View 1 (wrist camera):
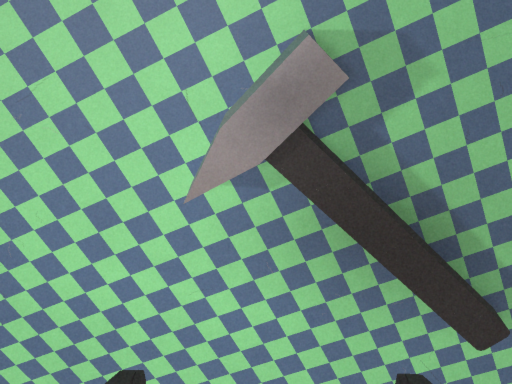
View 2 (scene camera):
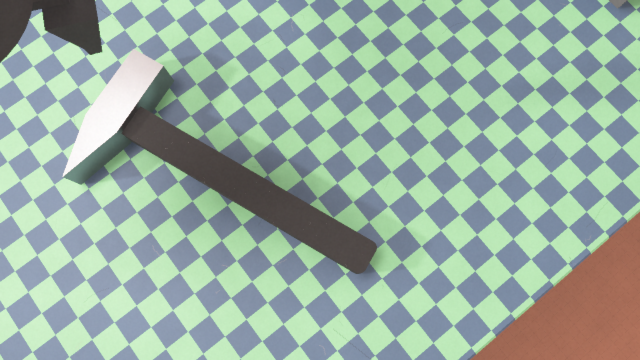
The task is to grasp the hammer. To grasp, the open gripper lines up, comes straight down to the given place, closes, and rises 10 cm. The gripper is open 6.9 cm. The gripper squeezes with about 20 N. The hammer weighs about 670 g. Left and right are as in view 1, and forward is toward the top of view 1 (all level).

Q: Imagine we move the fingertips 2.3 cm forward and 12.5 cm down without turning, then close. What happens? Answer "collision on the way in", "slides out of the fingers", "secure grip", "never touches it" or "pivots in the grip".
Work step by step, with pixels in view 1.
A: Open fingertips: (204, 143) and (335, 142)
Their height above the table: 3.4 cm
Way in: clear.
Between the pads: nothing. They close 0.5 cm short of it.
Answer: never touches it
